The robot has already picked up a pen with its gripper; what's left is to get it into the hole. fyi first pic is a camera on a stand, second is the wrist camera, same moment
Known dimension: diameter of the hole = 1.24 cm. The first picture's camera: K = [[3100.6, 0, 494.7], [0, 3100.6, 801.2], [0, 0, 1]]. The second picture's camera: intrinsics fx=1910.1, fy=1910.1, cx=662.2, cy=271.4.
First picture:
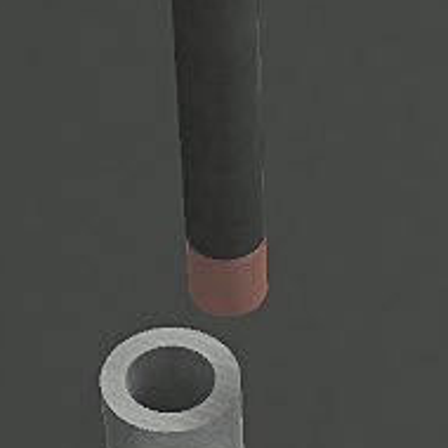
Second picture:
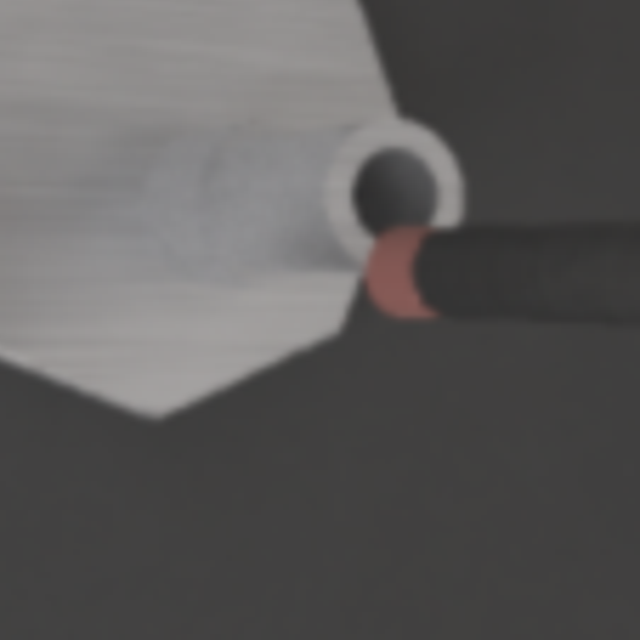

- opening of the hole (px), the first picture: (170, 379)
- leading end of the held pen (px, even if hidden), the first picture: (228, 292)
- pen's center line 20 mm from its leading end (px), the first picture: (223, 186)
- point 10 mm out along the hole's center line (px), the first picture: (167, 329)
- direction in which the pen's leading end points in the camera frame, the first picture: [-0.04, 0.56, 0.83]
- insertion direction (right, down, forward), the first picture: [-0.04, 0.56, 0.83]
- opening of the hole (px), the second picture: (395, 196)
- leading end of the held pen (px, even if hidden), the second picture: (401, 271)
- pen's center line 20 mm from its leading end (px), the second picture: (490, 271)
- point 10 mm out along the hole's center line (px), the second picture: (436, 194)
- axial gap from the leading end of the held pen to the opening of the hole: 10.0 mm
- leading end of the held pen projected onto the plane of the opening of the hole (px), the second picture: (361, 271)
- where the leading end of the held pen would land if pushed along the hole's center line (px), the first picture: (230, 343)
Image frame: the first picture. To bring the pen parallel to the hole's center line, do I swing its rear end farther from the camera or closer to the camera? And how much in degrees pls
0 degrees
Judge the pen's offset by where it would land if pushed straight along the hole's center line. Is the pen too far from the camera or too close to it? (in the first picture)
Too far from the camera, by 6.1 mm.
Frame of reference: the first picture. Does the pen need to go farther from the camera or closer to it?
Closer to the camera, by 6.1 mm.
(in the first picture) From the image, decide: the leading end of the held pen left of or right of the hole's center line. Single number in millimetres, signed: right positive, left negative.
8.6
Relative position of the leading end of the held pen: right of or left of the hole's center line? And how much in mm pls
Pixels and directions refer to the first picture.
8.6 mm right
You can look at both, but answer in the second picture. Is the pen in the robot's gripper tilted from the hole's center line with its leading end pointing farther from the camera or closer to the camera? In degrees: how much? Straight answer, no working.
0 degrees
